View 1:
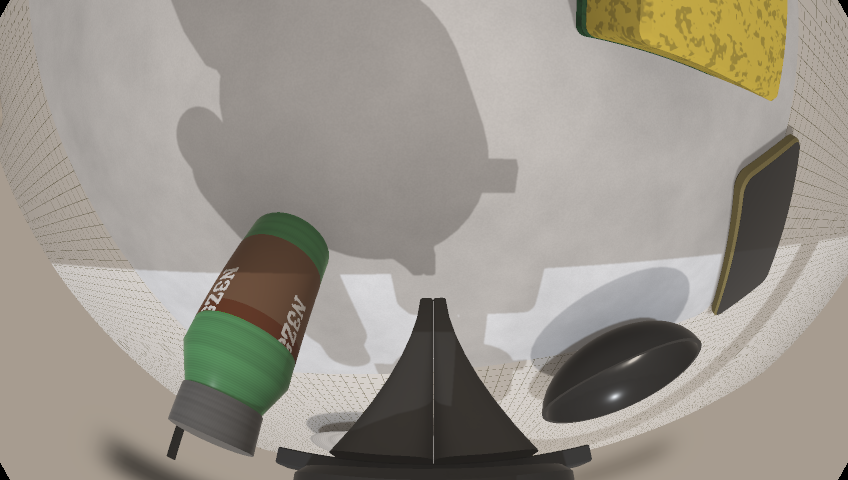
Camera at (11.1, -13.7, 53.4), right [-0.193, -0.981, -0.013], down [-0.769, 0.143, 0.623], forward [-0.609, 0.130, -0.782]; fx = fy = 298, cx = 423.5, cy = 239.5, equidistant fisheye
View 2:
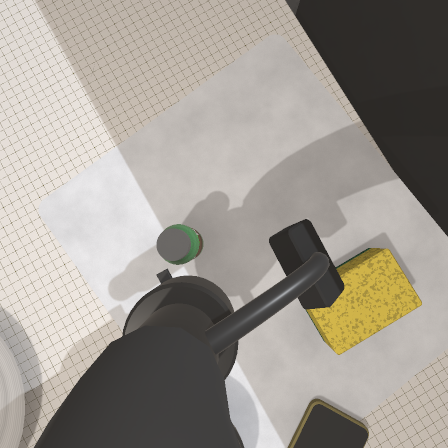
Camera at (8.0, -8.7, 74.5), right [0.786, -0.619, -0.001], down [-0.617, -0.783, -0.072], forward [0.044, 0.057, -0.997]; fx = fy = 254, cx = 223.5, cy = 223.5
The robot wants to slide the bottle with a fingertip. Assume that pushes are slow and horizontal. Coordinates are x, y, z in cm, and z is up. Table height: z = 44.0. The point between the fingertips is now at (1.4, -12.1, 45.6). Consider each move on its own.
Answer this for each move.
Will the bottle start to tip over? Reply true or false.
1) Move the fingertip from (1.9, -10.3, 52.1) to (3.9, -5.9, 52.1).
true
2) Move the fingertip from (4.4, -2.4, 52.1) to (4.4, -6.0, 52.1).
true
